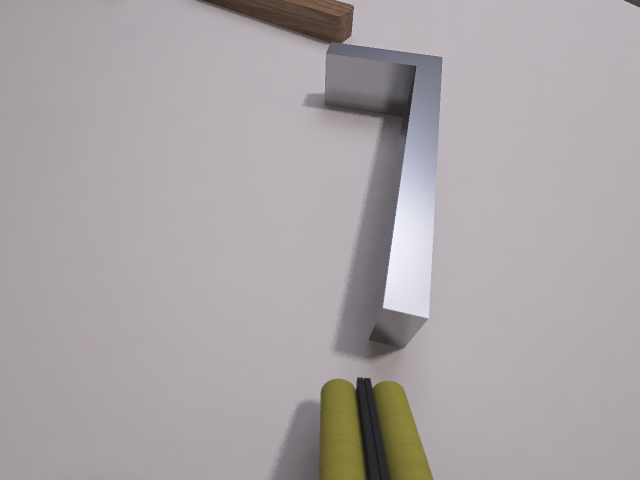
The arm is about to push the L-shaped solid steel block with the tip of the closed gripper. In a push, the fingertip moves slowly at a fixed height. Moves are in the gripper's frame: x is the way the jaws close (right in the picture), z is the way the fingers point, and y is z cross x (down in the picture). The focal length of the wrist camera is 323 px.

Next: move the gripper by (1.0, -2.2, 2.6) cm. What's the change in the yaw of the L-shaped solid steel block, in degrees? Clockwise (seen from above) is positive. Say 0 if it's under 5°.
0
